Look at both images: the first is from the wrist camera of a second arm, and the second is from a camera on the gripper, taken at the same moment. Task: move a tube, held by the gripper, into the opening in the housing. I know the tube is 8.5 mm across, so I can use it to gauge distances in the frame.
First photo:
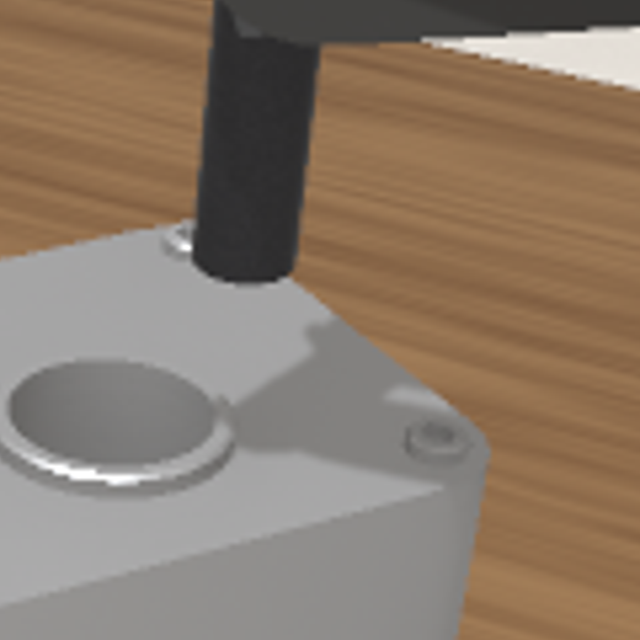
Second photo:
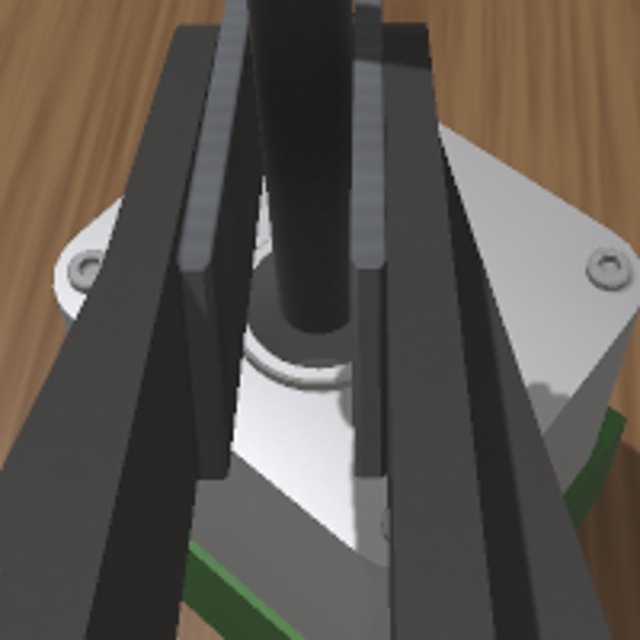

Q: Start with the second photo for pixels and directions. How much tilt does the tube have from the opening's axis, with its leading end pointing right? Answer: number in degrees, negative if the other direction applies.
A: 2
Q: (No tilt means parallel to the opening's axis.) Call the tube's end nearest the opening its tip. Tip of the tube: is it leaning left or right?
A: Right.
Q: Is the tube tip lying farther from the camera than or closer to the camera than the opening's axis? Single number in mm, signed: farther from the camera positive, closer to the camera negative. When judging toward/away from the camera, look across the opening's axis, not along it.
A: -10.0
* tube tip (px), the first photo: [243, 258]
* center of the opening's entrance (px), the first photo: [111, 411]
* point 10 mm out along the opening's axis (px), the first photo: [120, 308]
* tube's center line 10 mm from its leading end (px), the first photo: [255, 146]
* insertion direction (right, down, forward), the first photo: [0.00, 0.80, 0.60]
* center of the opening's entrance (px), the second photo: [319, 299]
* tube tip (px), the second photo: [319, 297]
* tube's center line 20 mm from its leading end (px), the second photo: [311, 182]
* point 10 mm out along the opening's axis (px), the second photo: [319, 252]
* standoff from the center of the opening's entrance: 16.8 mm
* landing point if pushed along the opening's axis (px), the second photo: [319, 377]
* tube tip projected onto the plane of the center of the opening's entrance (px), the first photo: [223, 437]
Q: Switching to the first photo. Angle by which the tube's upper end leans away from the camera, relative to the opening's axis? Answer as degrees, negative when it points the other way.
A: -2
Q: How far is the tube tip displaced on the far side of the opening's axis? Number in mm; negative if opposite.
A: -2.8
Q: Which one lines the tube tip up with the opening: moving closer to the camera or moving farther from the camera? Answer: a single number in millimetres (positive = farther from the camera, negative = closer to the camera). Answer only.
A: 2.8
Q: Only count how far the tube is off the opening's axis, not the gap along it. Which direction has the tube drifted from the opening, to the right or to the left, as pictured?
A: It has drifted to the right.
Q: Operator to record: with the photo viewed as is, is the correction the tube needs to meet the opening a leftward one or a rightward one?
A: Leftward
